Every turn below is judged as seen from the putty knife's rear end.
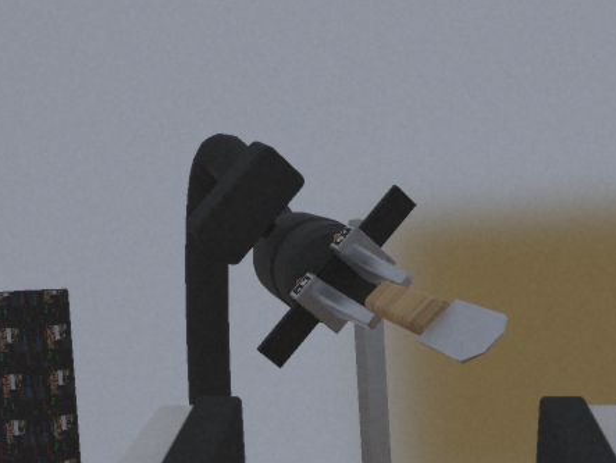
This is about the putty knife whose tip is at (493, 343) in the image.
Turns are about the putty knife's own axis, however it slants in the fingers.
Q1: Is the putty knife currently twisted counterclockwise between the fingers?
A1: yes
